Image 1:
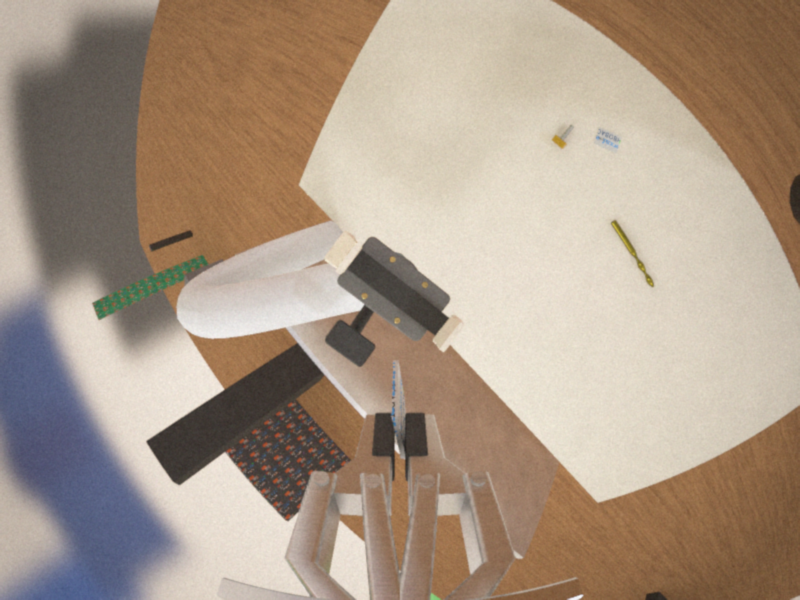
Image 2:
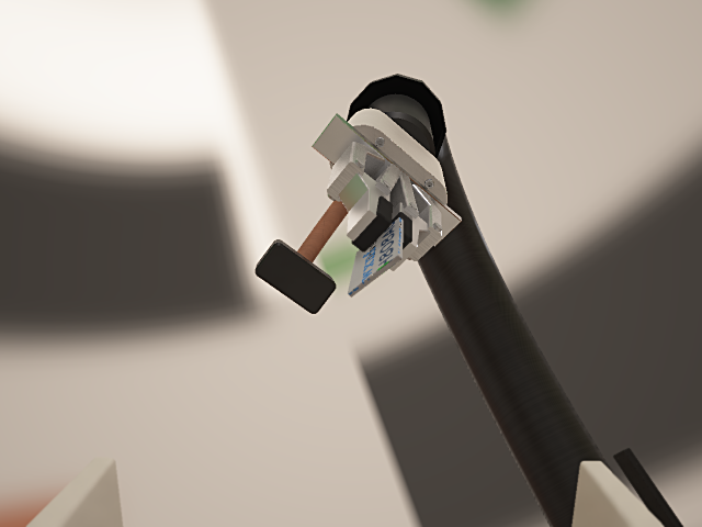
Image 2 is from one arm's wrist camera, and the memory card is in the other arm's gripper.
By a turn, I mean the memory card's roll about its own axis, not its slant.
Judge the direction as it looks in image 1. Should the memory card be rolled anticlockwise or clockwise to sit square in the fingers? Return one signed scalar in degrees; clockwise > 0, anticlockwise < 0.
7

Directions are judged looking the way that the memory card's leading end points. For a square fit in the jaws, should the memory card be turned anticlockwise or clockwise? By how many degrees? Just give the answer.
clockwise, 7 degrees

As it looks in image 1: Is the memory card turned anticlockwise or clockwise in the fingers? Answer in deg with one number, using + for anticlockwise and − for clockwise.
7
